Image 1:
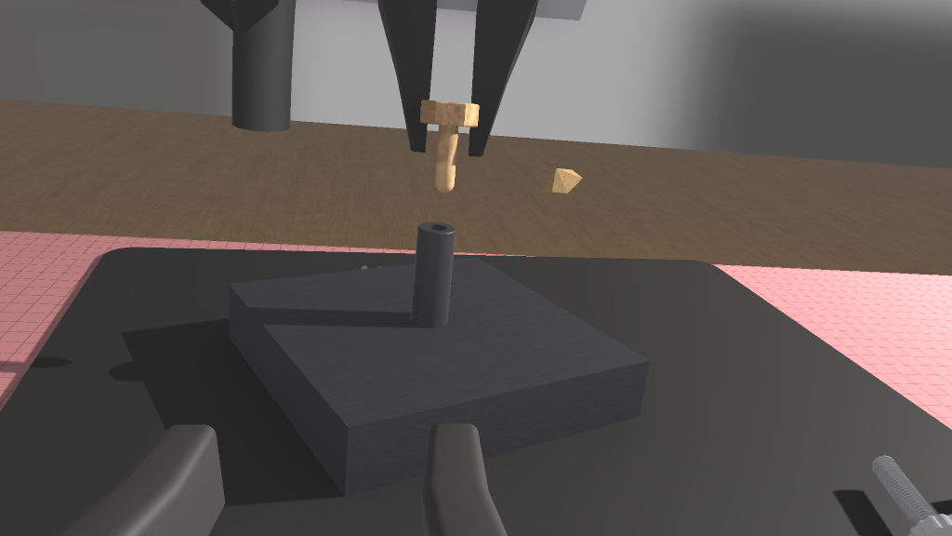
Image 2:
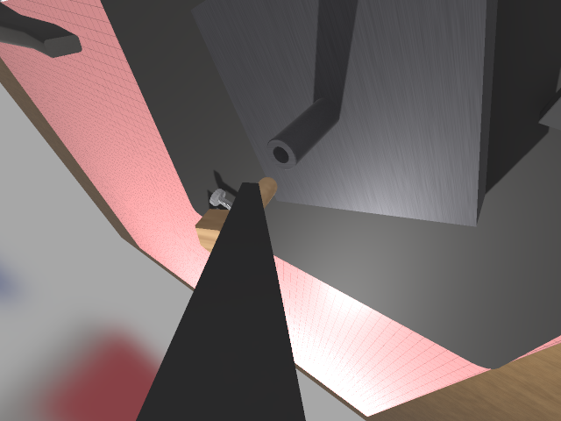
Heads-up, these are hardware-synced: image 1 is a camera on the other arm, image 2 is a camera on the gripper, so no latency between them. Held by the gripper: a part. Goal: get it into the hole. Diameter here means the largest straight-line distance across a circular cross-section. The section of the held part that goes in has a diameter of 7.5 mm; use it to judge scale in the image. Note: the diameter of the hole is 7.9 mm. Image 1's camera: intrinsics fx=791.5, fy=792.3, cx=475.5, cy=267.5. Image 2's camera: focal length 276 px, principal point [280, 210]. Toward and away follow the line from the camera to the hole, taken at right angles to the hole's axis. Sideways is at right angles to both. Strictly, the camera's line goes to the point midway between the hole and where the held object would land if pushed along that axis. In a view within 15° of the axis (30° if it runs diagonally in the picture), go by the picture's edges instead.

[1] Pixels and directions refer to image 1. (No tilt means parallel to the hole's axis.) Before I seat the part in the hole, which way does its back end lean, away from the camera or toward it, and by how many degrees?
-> Away from the camera, by 7.8 degrees.

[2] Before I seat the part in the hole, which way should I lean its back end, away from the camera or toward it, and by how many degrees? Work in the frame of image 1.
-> Toward the camera, by 7.8 degrees.

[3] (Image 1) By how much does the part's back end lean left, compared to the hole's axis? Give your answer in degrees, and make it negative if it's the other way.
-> 0.9

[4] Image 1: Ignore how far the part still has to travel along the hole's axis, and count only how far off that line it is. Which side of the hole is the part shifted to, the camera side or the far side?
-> The far side, 4.8 mm.

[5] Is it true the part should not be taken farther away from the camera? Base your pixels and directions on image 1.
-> Yes

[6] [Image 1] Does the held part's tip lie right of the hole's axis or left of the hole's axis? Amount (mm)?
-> 1.6 mm right

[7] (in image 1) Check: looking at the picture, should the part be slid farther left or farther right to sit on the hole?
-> Farther left
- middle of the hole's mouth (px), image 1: [436, 227]
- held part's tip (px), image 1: [443, 192]
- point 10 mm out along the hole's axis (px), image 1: [439, 202]
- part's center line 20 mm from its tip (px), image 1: [447, 140]
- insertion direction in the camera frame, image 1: [-0.10, 0.94, 0.33]
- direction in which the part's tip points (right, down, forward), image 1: [-0.08, 0.98, 0.20]
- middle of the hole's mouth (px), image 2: [280, 155]
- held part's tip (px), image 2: [272, 180]
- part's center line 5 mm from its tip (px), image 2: [265, 189]
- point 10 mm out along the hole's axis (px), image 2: [266, 168]
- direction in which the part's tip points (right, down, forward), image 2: [0.45, -0.69, 0.58]
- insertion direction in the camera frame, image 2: [0.56, -0.63, 0.53]
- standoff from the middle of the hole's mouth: 12.8 mm
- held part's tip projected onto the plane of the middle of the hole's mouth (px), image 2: [290, 163]
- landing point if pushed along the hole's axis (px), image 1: [441, 224]
